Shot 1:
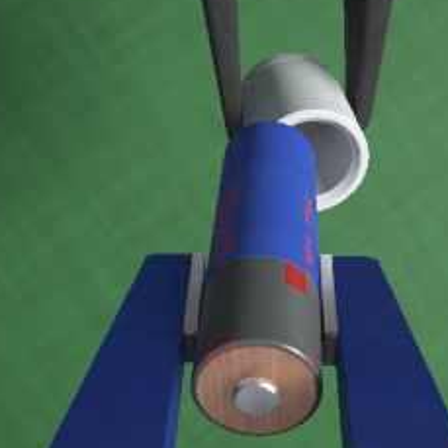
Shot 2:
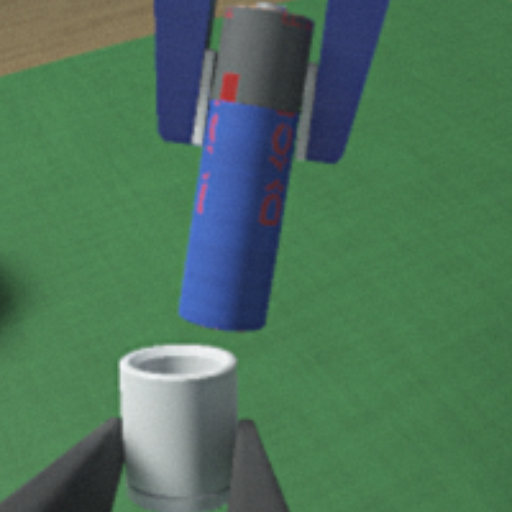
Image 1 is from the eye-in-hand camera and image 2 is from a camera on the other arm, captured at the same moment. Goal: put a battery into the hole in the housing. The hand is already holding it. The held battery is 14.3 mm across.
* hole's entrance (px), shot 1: (310, 164)
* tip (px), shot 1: (269, 160)
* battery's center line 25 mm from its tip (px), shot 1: (264, 254)
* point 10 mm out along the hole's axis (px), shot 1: (321, 195)
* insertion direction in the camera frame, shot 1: [-0.12, -0.52, 0.85]
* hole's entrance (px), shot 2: (178, 360)
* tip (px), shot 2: (221, 320)
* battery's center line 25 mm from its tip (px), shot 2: (245, 168)
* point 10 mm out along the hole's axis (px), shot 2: (176, 303)
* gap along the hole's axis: 8.6 mm
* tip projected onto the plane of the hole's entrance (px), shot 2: (222, 371)
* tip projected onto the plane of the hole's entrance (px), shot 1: (262, 134)
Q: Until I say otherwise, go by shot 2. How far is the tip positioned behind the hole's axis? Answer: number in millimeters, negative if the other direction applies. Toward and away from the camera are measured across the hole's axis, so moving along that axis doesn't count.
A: -7.2
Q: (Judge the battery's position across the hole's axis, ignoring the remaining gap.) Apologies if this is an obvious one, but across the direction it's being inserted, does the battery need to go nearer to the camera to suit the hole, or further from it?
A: further
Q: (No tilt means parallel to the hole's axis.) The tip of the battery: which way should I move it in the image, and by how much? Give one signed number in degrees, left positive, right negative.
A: -9°
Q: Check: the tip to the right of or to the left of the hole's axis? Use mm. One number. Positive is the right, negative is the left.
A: 7.4
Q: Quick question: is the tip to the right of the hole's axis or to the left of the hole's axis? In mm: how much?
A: right, 7.4 mm
